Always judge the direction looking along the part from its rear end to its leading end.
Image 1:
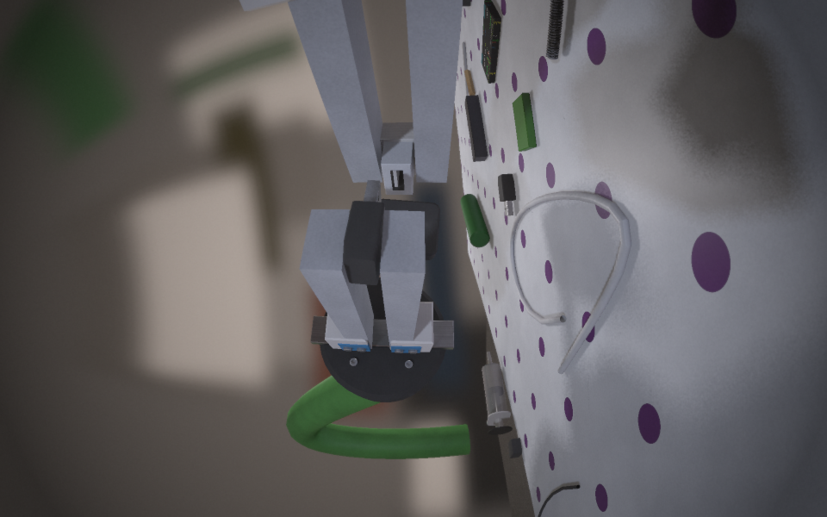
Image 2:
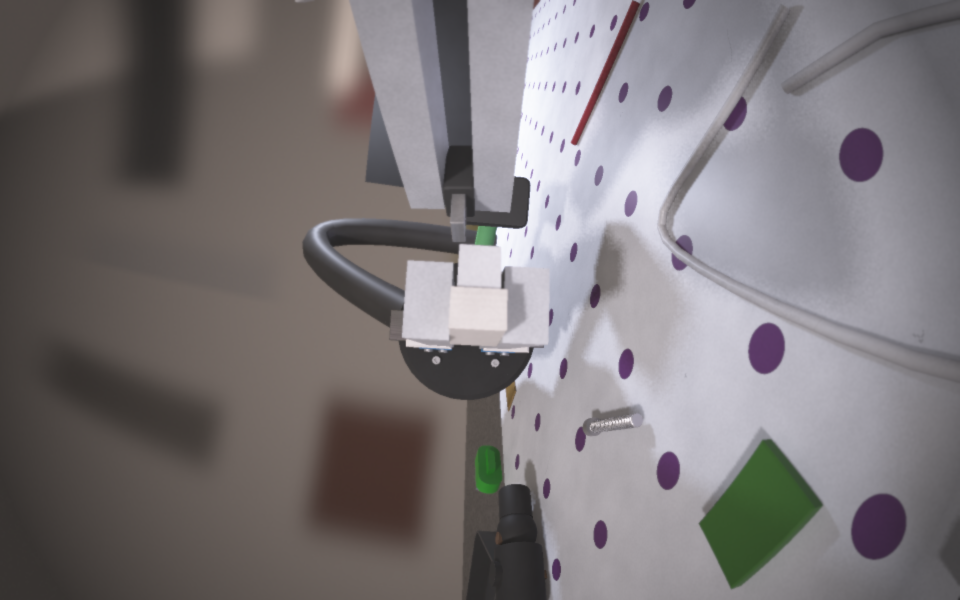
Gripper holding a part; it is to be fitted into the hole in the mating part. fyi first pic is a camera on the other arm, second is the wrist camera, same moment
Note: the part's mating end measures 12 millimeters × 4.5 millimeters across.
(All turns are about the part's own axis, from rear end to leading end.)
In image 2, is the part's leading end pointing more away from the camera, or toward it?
toward
